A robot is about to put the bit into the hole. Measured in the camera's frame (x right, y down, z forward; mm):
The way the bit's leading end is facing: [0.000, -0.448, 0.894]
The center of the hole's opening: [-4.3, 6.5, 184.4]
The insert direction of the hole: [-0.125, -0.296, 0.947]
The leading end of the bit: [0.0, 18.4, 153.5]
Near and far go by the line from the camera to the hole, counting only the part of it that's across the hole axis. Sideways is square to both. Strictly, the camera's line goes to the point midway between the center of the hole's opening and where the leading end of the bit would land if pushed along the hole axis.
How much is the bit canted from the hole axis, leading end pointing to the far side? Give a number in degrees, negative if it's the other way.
-7
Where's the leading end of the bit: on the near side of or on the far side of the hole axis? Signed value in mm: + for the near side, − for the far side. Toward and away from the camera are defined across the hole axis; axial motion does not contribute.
-2.0
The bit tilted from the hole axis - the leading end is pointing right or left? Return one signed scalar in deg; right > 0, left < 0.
9
